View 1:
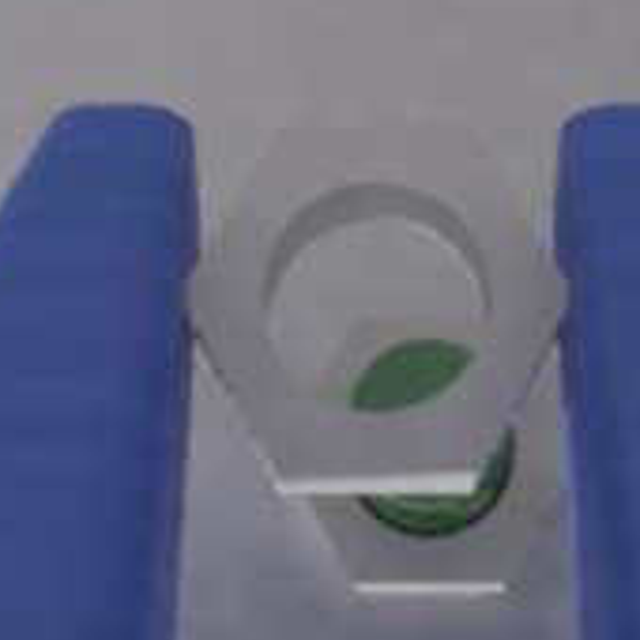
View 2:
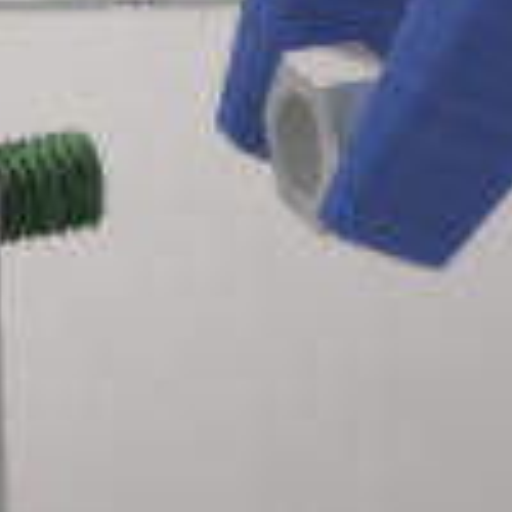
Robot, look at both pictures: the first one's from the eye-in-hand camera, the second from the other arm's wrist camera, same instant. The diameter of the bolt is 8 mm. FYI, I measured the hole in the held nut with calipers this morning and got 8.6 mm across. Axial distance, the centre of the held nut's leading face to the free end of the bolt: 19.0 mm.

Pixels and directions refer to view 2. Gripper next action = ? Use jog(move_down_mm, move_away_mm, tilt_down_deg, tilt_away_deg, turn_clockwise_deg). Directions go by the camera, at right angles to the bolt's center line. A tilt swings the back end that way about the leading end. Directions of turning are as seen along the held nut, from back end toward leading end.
jog(-0.5, -2.1, -2, 1, 0)
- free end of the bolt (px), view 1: x=425, y=422
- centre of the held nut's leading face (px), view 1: x=376, y=327
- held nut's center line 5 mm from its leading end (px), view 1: x=376, y=303
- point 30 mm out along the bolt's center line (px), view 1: x=413, y=317
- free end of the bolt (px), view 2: x=87, y=178
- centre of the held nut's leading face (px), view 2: x=298, y=144
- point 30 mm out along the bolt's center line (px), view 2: x=431, y=112
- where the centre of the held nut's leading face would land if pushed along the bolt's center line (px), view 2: x=78, y=186
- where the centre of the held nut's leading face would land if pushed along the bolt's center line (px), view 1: x=389, y=392
